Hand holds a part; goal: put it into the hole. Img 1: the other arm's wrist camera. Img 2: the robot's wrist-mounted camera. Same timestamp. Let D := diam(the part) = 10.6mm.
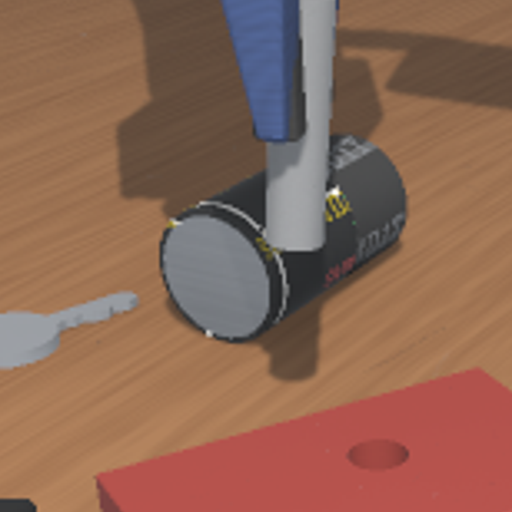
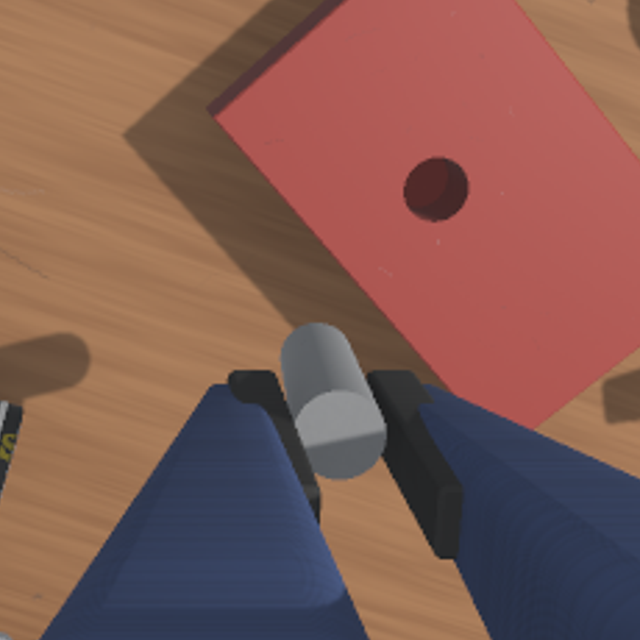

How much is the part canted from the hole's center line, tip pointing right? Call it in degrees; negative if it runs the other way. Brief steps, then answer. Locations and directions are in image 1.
Tip at (294, 241)
30 mm back along its center line: (301, 74)
If it were straight, that would be at (283, 76)
The difference has a component of 18.2 px right
At about 5.86 px/mm, that's 18.2 / 5.86 = 3.1 mm
Its back end leans asin(3.1 / 30) = 6° that way, so its tip points left
Answer: -6
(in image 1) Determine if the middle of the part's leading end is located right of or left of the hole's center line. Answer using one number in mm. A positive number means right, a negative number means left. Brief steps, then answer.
Tip at (294, 241), hole at (378, 454)
Gap along the axis ≈ 29.6 mm
Pushed straight in, it lands at (303, 384)
Its miss has a component of 70.4 px left
Scale that way ≈ 5.39 px/mm
Offset = 70.4 / 5.39 = 13.1 mm
Answer: -13.1
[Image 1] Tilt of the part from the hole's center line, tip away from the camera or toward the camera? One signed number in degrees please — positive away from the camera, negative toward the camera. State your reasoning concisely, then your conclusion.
Tip at (294, 241)
30 mm back along its center line: (301, 74)
If it were straight, that would be at (283, 76)
The difference has a component of 2.9 px away from the camera
At about 1.62 px/mm, that's 2.9 / 1.62 = 1.8 mm
Its back end leans asin(1.8 / 30) = 3° that way, so its tip points toward the camera
Answer: -3
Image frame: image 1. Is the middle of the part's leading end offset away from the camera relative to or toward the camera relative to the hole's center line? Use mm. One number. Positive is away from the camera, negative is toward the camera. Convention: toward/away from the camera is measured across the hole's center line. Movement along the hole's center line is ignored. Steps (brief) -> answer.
Image 1: tip at (294, 241), hole at (378, 454)
Image 2: tip at (315, 357), hole at (436, 189)
Let g be the gap along the axis, d the offset away from image 1's camera, and s the offset to the right in image 1
s ≈ -13.1 mm
In image 1 it looks 39.6 mm out along the axis: 0.86 g + 0.51 d + 0.02 s = 39.6
In image 2 it looks -0.4 mm out along the axis: 0.28 g - 0.64 d - 0.71 s = -0.4
Solving: g = 29.7 mm, d = 28.1 mm
Answer: 28.1
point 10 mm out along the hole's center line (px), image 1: (376, 405)
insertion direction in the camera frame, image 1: [0.00, 0.84, 0.55]
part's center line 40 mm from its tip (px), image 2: (337, 428)
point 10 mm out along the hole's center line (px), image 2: (451, 199)
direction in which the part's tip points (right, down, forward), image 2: [0.09, -0.21, 0.97]
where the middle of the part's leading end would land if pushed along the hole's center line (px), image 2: (290, 308)
